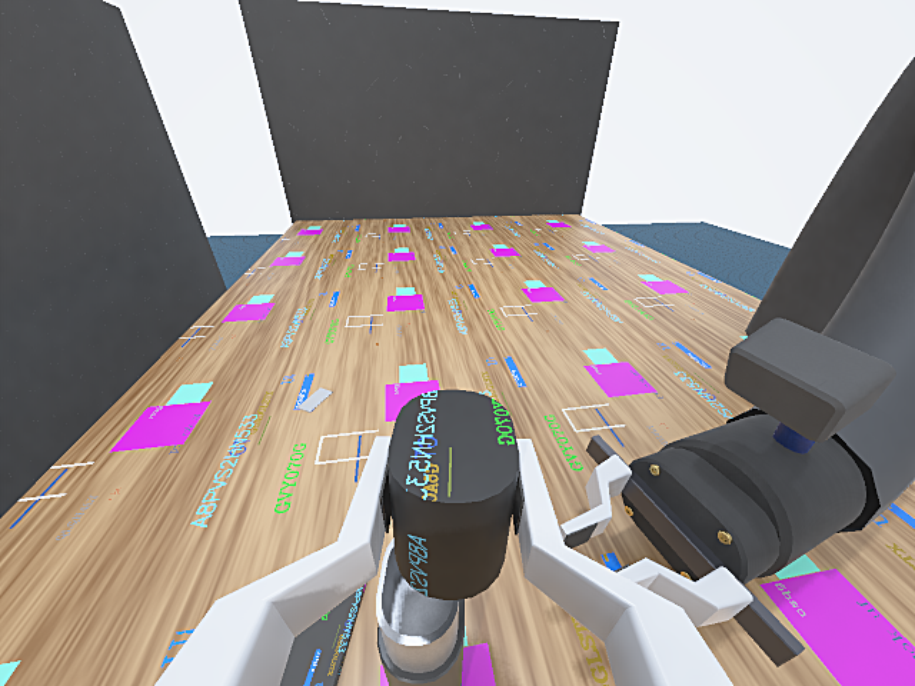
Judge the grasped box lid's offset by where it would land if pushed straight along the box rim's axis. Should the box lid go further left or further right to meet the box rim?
left

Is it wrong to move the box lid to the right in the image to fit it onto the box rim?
Yes

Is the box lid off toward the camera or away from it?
away

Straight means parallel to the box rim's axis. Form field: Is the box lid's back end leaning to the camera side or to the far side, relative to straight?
The back end leans 5.7° to the far side.

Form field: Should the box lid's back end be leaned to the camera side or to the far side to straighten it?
The back end should be leaned 5.7° to the camera side.

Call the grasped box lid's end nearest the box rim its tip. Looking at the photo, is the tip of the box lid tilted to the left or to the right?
To the left.
